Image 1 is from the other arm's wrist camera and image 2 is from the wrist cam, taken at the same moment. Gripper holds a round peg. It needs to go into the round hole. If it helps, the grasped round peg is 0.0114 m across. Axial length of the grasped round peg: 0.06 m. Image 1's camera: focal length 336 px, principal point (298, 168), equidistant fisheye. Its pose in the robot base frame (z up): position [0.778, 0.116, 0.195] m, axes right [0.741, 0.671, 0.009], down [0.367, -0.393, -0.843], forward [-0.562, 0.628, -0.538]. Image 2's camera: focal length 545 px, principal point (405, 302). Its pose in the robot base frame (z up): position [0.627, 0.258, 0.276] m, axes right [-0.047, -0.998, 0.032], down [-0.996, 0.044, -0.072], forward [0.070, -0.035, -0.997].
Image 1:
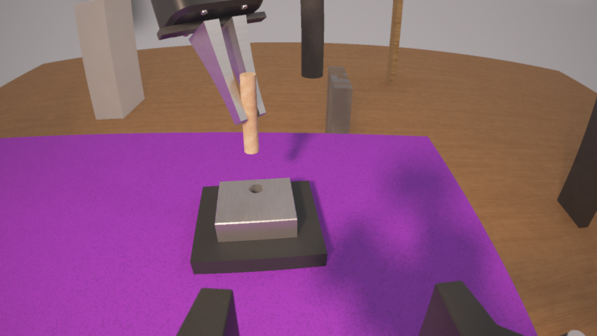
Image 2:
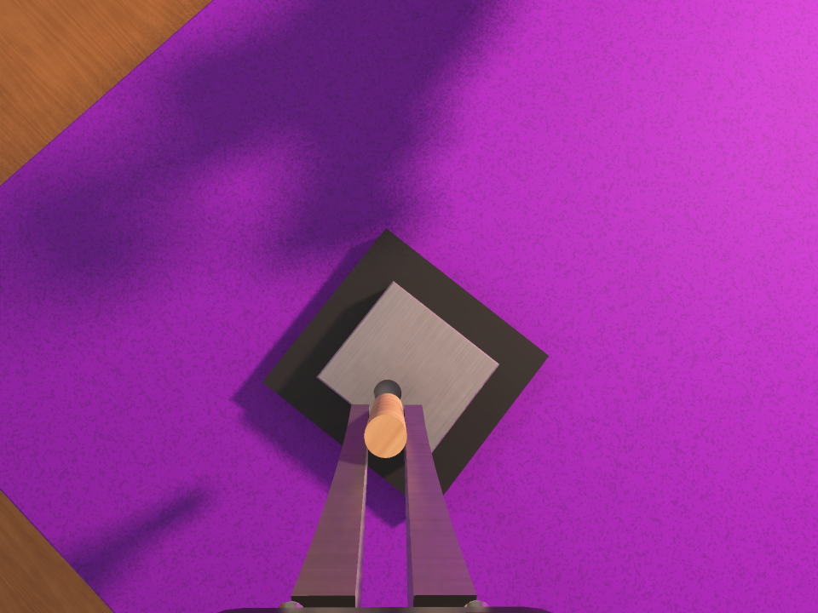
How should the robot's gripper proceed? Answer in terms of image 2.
Shift the round peg 2 mm up in the image. Then guide it straight in.
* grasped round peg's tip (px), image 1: (251, 150)
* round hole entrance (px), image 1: (256, 188)
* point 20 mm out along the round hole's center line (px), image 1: (254, 168)
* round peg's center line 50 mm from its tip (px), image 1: (248, 88)
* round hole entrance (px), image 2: (387, 393)
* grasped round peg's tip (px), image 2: (387, 408)
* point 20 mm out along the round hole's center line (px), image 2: (387, 398)
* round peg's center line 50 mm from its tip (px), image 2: (386, 429)
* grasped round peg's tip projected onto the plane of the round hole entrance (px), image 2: (387, 398)
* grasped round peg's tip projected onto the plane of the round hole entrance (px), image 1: (254, 187)
